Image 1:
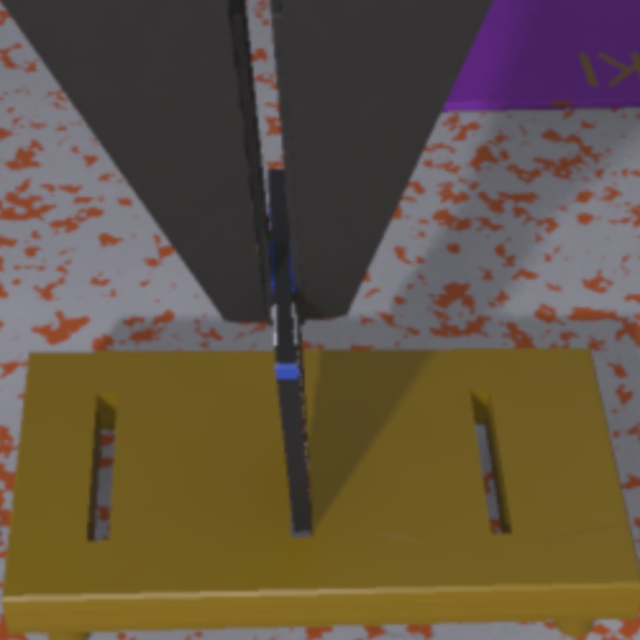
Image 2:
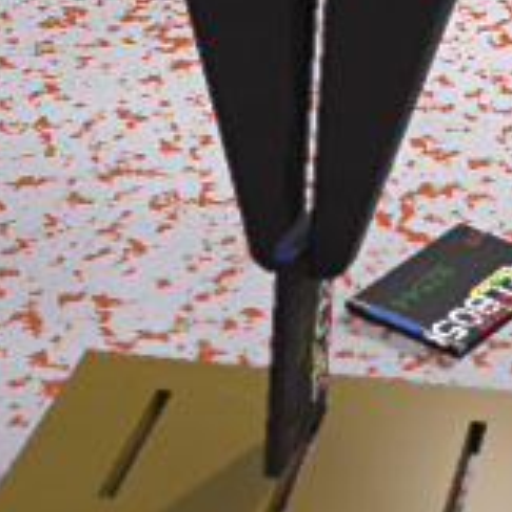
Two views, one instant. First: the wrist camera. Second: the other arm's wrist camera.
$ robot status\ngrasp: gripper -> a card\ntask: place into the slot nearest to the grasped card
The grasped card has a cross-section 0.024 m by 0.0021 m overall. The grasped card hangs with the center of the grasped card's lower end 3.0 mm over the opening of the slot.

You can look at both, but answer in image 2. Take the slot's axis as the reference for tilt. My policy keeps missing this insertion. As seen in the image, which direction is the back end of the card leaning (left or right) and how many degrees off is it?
Right, 7.4 degrees

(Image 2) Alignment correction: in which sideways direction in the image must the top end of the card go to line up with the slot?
Left

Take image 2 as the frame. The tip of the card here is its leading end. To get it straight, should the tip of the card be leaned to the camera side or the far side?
Lean it 12.1° to the far side.

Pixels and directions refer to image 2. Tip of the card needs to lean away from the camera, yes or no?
Yes
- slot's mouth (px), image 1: [298, 461]
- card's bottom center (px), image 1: [298, 442]
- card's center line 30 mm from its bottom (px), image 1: [283, 277]
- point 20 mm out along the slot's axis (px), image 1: [298, 327]
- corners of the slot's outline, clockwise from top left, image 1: [285, 391], [305, 391], [313, 536], [291, 537]
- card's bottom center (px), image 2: [295, 441]
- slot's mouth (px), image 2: [297, 458]
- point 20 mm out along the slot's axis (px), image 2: [287, 337]
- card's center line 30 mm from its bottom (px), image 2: [308, 231]
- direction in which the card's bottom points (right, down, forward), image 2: [-0.09, 0.95, 0.29]
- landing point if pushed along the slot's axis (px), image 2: [297, 458]
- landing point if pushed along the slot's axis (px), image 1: [298, 461]
